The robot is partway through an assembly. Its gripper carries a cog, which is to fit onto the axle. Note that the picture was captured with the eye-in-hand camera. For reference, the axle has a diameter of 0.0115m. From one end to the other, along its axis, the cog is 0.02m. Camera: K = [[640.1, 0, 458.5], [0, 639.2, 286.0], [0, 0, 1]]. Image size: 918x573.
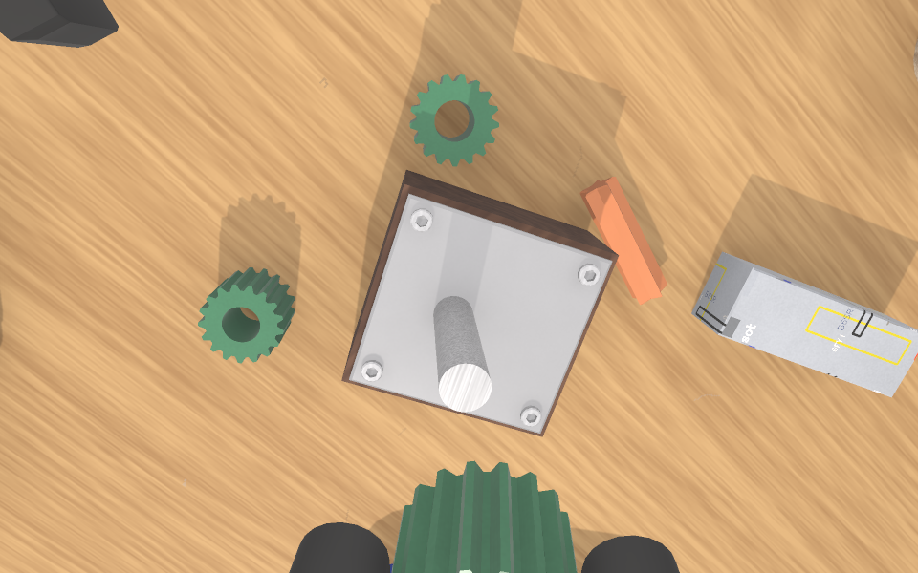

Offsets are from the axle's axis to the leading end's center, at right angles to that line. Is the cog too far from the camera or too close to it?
Too far from the camera, by 3.9 mm.
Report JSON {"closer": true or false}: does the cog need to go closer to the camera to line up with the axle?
{"closer": true}
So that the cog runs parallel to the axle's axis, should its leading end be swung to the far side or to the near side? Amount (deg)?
4 degrees to the far side
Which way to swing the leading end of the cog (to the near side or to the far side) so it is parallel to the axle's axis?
Far side
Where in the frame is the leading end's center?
(485, 530)
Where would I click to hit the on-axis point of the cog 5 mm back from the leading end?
(484, 554)
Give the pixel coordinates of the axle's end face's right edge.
(491, 383)
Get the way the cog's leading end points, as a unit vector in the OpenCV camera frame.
[0.05, -0.38, 0.92]
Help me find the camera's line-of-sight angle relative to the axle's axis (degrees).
26
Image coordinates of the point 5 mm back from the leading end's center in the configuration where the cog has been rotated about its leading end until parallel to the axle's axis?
(488, 552)
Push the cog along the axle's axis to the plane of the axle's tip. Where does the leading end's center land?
(465, 404)
